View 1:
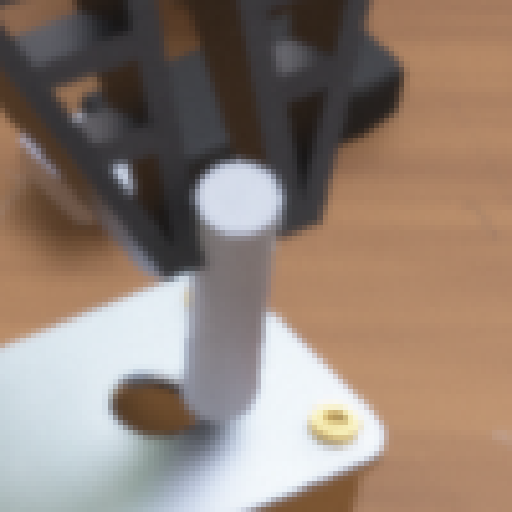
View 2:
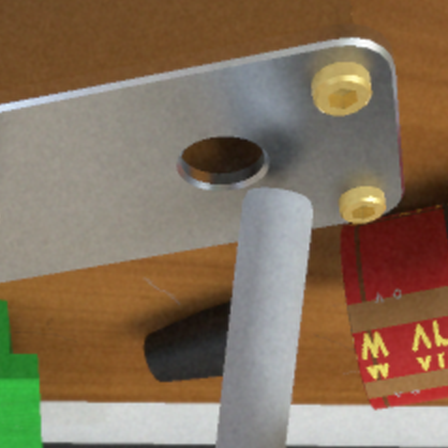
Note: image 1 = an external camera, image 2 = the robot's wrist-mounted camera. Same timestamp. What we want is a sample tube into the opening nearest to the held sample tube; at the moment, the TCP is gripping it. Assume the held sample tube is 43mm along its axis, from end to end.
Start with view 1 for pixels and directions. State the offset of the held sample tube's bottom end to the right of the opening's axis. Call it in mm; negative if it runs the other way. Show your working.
Tip at (220, 391), opening at (154, 404)
Gap along the axis ≈ 2.8 mm
Pushed straight in, it lands at (216, 410)
Its miss has a component of 61.9 px to the right
Scale that way ≈ 9.42 px/mm
Offset = 61.9 / 9.42 = 6.6 mm
Answer: 6.6

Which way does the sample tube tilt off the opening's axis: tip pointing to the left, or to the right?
right

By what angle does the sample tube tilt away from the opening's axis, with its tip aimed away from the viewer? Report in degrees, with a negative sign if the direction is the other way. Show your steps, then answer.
Tip at (220, 391)
30 mm back along its center line: (232, 260)
If it were straight, that would be at (259, 187)
The difference has a component of 64.7 px toward the viewer
At about 6.47 px/mm, that's 64.7 / 6.47 = 10.0 mm
Its back end leans asin(10.0 / 30) = 19° that way, so its tip points away from the viewer
Answer: 19
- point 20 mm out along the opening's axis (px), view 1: (179, 270)
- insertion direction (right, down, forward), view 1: [0.01, 0.71, 0.70]
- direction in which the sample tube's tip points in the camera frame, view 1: [0.14, 0.46, 0.88]
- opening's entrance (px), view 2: (223, 165)
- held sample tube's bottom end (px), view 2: (279, 198)
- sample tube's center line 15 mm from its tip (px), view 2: (264, 328)
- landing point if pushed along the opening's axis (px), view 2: (276, 175)
